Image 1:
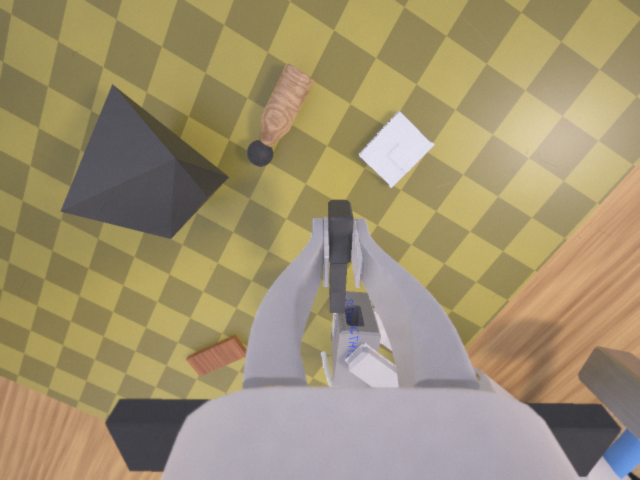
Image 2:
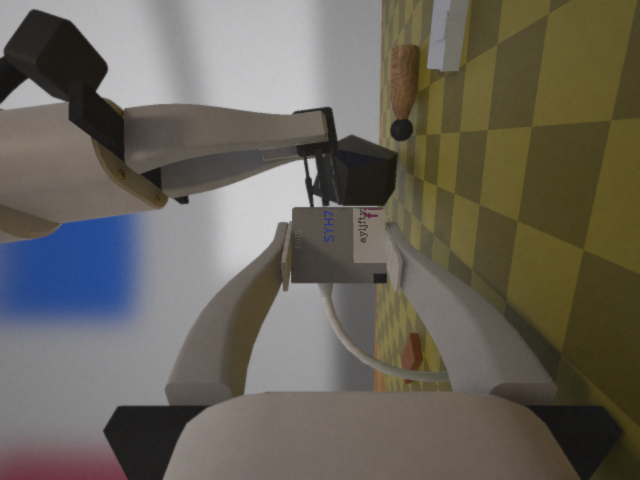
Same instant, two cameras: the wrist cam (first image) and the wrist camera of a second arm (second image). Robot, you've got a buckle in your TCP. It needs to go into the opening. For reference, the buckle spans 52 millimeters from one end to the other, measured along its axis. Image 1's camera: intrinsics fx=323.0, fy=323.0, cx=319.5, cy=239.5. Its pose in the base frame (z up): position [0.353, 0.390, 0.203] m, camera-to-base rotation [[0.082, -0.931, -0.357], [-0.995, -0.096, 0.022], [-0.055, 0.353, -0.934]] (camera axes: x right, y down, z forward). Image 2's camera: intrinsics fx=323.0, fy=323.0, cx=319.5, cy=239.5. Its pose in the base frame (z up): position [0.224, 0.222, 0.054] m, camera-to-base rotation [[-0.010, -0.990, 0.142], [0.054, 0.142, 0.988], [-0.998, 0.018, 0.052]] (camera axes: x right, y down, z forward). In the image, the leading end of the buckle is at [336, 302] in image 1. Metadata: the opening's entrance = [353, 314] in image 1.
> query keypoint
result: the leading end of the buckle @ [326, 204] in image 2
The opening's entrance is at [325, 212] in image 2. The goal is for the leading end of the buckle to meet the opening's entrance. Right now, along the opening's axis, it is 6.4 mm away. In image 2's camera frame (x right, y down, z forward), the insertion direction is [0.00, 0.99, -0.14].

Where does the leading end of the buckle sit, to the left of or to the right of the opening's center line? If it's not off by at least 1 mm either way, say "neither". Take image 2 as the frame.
neither

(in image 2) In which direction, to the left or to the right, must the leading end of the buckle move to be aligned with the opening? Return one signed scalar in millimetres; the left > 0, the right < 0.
0.3

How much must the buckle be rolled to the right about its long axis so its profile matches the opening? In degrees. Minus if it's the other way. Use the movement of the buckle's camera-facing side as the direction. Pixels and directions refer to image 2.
0

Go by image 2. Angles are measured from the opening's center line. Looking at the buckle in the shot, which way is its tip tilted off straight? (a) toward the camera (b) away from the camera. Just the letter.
a

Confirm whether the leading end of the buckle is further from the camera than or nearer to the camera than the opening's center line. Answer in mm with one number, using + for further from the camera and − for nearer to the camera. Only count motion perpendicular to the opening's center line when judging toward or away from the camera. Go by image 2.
9.6

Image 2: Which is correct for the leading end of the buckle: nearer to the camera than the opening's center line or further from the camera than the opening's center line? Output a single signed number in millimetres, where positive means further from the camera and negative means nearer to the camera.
9.6
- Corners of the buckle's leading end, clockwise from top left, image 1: [329, 292], [342, 292], [344, 313], [329, 313]
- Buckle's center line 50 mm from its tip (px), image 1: [340, 212]
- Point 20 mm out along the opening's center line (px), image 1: [358, 280]
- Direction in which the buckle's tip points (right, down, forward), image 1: [-0.01, 0.88, 0.48]
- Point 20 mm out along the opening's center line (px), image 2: [325, 171]
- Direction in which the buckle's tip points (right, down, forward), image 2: [0.14, 0.97, -0.21]
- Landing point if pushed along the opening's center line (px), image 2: [326, 216]
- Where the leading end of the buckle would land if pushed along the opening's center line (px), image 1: [335, 313]

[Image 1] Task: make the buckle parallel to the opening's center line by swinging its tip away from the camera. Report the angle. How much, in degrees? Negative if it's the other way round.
-9

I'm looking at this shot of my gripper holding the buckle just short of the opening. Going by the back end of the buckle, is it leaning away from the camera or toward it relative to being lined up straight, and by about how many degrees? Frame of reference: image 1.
Toward the camera, 9°
